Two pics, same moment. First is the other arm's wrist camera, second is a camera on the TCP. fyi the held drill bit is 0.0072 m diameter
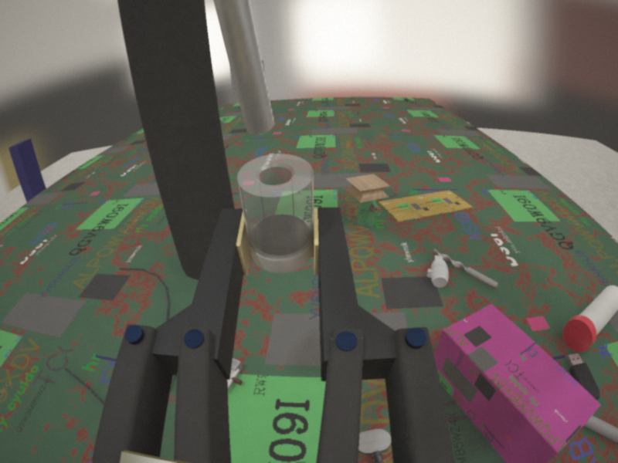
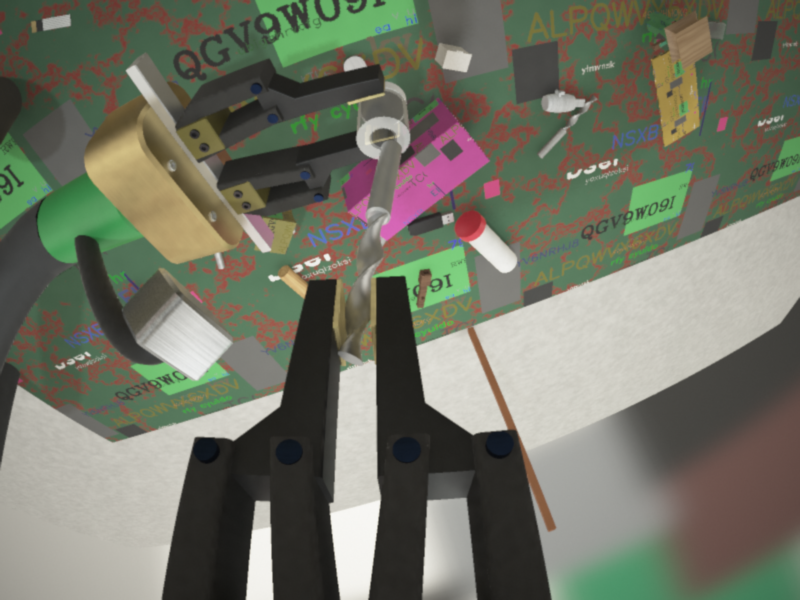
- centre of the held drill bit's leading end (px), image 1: (260,128)
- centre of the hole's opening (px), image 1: (275,173)
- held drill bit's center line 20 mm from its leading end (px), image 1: (243,55)
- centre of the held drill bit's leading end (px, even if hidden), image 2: (391,147)
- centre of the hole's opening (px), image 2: (383,138)
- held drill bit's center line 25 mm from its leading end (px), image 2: (382,190)
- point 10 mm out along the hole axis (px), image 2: (383,154)
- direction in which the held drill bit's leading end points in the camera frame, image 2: [0.10, -0.79, 0.61]
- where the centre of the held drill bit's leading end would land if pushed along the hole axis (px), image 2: (390,129)
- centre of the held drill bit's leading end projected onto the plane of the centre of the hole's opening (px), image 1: (264,165)
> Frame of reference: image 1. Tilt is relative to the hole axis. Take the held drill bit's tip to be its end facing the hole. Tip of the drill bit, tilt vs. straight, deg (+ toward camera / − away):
-6°
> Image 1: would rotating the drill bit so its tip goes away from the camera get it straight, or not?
no
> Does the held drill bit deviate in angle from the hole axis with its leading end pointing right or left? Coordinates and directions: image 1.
right
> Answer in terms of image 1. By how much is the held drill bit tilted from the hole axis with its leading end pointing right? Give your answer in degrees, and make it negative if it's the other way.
6
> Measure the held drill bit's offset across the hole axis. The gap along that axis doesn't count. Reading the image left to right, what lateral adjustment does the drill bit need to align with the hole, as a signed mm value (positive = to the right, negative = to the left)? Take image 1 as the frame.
+2.6 mm
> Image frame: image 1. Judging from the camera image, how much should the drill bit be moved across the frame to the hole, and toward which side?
2.6 mm toward the right
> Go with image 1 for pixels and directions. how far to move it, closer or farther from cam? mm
closer, 4.3 mm
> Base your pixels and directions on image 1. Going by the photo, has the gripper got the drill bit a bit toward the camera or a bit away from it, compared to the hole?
A bit away from the camera, 4.3 mm.
